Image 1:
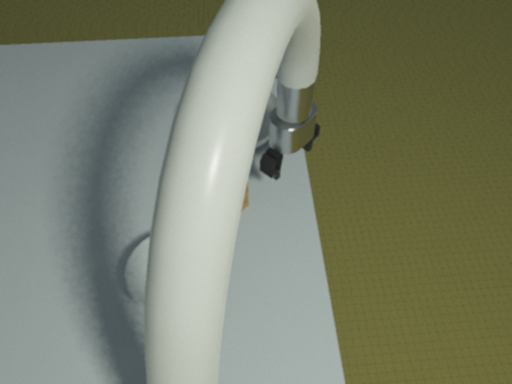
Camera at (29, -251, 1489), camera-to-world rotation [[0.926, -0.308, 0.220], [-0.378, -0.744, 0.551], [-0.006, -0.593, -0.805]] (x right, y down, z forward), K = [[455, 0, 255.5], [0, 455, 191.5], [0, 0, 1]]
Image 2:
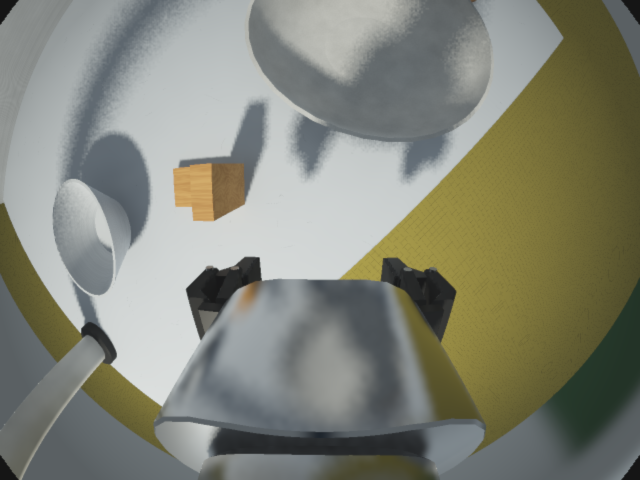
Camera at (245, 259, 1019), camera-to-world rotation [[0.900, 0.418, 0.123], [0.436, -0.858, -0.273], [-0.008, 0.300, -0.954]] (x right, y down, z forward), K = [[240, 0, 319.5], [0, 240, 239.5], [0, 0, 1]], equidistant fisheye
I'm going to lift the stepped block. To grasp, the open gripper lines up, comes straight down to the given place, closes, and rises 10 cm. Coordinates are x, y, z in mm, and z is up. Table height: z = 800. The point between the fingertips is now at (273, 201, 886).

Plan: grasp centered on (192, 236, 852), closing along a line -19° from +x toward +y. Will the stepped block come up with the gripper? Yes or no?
No
